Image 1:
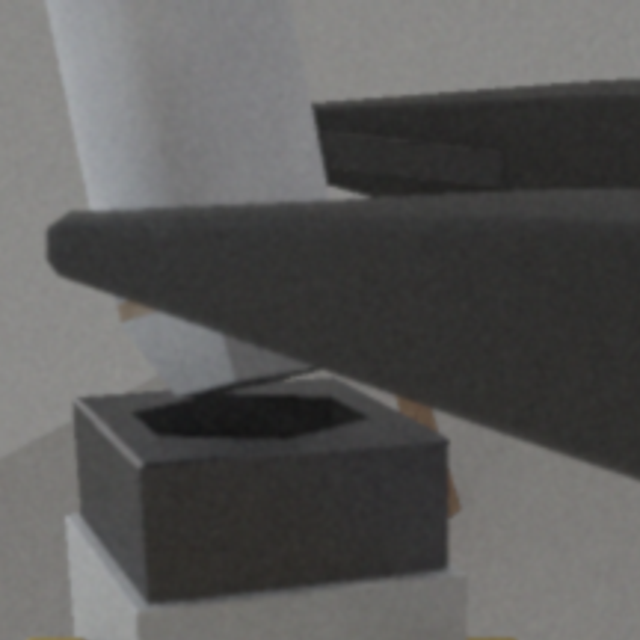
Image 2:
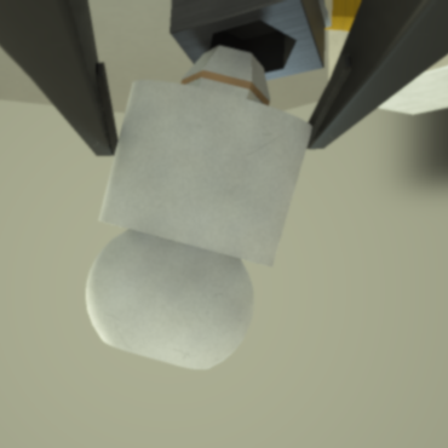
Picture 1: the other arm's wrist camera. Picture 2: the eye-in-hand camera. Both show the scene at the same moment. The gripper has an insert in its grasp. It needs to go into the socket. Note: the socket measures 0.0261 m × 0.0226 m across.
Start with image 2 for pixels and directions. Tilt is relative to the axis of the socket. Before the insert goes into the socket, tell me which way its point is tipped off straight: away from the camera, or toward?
Toward
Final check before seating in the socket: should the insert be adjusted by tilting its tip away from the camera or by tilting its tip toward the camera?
It should be adjusted by tilting its tip 11.2° away from the camera.
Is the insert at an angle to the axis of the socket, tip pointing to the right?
yes
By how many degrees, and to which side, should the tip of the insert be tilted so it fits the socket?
12.8° to the left
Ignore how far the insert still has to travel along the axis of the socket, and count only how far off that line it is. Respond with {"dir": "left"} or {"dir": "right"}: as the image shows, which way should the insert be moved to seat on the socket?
{"dir": "right"}
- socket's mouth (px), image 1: (248, 415)
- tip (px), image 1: (252, 382)
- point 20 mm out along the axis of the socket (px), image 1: (241, 217)
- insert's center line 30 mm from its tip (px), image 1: (193, 95)
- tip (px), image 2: (233, 60)
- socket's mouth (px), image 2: (249, 52)
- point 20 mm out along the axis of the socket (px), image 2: (246, 119)
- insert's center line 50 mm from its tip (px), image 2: (186, 234)
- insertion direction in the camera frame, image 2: [0.06, -0.99, 0.12]
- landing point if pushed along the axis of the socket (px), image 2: (234, 52)
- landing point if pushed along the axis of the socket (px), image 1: (253, 406)
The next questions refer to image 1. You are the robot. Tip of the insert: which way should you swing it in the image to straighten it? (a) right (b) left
b
